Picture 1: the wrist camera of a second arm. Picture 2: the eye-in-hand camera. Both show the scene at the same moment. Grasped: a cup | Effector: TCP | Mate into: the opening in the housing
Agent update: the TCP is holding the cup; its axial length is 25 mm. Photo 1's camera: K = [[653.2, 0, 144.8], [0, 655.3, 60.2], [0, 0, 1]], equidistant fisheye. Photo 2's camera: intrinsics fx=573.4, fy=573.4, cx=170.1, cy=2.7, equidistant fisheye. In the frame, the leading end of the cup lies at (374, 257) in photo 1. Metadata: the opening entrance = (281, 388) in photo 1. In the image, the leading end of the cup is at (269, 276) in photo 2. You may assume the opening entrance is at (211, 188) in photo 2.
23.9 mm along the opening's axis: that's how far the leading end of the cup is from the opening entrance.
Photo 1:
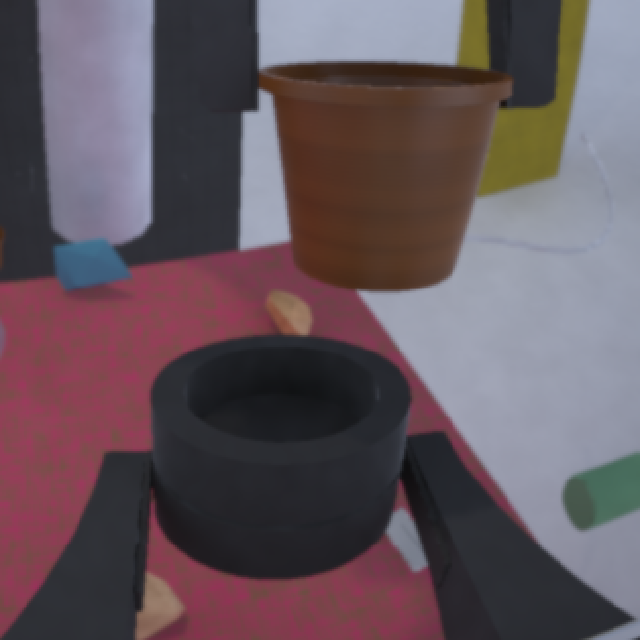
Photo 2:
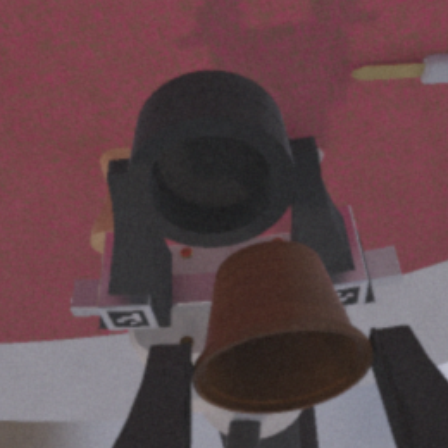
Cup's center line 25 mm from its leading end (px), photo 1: (385, 74)
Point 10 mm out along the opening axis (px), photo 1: (284, 332)
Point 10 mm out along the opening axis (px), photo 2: (211, 215)
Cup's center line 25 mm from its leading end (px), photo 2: (283, 374)
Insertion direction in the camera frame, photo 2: [0.05, -0.35, 0.94]
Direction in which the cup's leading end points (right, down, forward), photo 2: [0.01, -0.39, 0.92]
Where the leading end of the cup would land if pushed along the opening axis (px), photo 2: (260, 205)
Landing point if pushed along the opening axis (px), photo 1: (362, 406)

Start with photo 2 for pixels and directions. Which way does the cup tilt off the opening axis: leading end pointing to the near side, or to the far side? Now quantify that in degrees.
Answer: Near side, 3°

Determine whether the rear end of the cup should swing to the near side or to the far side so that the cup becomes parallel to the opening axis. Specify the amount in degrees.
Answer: Near side, 3°

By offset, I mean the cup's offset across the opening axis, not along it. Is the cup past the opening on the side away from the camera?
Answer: Yes

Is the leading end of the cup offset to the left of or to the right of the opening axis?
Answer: Right

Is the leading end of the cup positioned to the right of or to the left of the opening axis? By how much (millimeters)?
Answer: Right, 11.5 mm

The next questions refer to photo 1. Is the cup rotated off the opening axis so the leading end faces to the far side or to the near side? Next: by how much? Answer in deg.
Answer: Far side, 3°

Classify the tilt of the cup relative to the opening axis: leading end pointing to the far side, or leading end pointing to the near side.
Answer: Far side

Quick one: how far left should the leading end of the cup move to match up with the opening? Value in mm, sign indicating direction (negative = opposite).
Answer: 12.5

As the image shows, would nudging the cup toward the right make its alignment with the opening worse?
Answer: Yes
